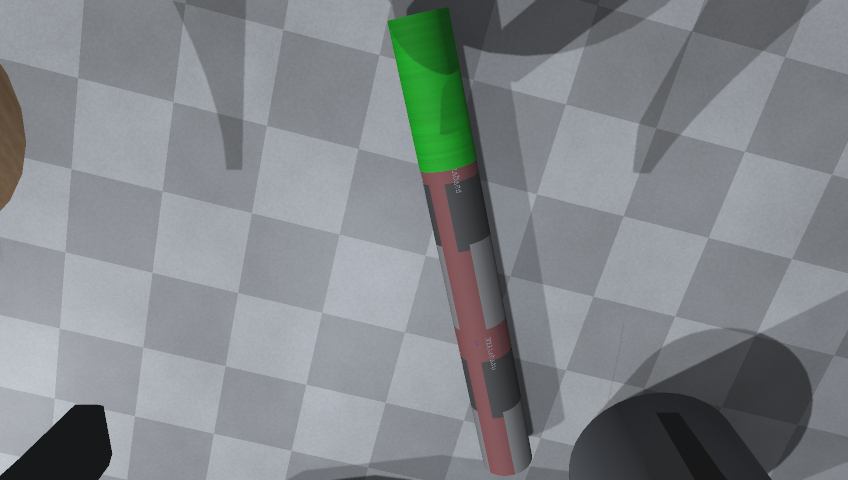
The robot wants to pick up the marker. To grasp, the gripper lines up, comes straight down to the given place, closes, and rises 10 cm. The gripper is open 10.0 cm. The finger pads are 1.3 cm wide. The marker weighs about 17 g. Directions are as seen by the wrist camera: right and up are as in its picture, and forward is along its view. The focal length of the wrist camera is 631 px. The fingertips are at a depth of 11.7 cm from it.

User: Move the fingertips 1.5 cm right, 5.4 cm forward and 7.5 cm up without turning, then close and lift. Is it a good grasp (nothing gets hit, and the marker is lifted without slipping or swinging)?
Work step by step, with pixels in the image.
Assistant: Open fingertips: [262, 95] and [631, 98]
Their height above the table: 0.7 cm
Way in: clear.
The fingers overlap it by 1.0 cm from their tips.
Width at the pads: 1.8 cm
Once gripped, the pads press on it head-on.
Weight: about 17 g
Center of mass: [467, 261], 4.8 cm horizontally from the middle of where it's gripped
The pads can hold that.
Answer: Yes.
